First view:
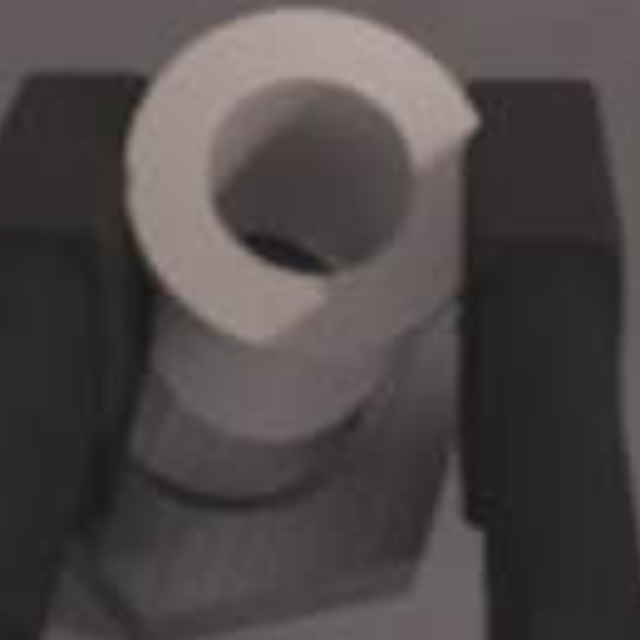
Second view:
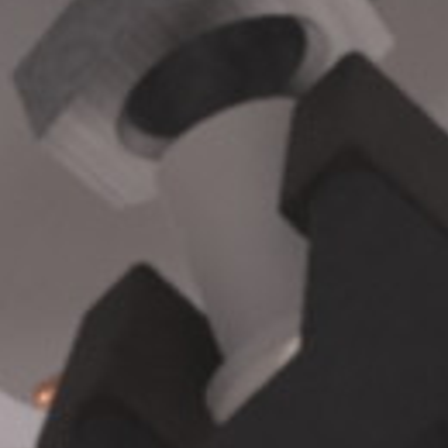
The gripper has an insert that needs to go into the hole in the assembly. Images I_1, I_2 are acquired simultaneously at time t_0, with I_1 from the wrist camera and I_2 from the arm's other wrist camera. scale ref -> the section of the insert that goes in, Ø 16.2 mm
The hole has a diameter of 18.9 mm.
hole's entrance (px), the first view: [237, 349]
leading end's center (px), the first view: [269, 319]
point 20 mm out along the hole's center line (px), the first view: [258, 230]
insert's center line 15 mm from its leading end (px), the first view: [295, 228]
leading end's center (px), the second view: [235, 151]
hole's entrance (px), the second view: [225, 90]
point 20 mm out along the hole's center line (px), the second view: [312, 267]
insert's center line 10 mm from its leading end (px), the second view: [275, 242]
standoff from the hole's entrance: 0.60 cm
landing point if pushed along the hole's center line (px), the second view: [210, 100]
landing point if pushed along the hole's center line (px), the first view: [263, 352]
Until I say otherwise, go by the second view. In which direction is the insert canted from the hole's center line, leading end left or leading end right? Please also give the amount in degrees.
2 deg right
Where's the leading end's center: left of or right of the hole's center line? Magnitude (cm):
0.17 cm left
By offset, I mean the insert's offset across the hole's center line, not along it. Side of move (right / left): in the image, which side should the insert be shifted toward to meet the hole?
Right
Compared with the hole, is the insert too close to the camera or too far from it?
Too far
